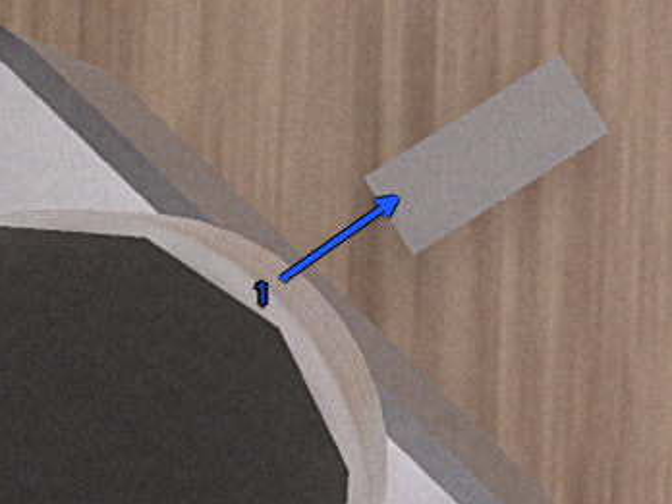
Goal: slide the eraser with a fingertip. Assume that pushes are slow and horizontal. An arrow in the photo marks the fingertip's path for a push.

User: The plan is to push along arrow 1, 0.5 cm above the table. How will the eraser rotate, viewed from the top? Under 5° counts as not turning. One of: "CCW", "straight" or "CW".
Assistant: straight
